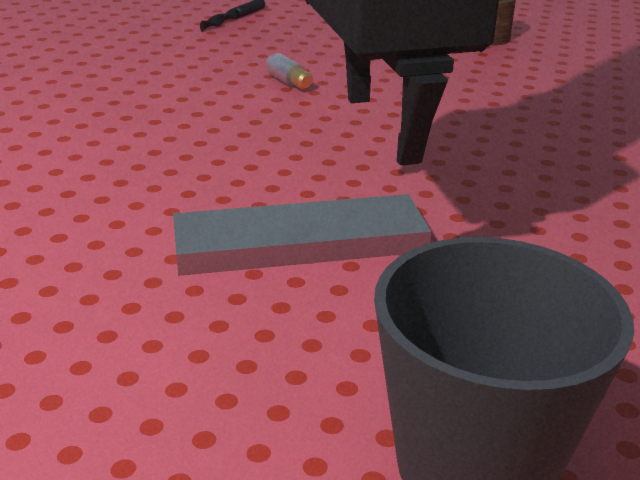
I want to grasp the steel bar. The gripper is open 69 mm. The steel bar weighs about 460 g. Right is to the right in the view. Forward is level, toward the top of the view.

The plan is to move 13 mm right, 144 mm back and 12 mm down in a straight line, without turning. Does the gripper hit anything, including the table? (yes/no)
yes
